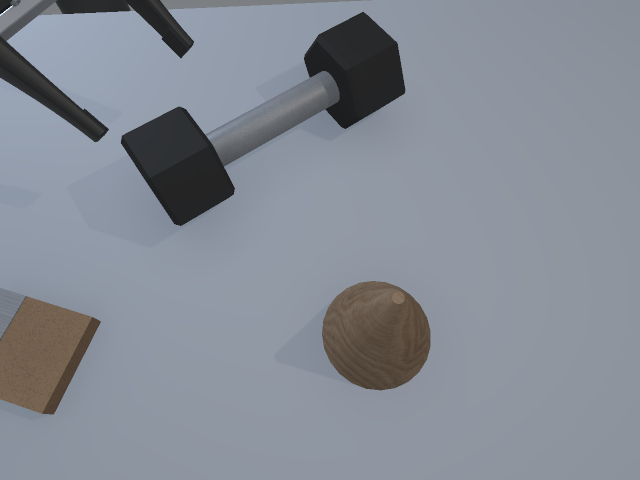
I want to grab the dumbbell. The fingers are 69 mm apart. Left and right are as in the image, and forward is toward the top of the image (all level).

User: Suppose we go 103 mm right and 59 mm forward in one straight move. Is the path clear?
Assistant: Yes.
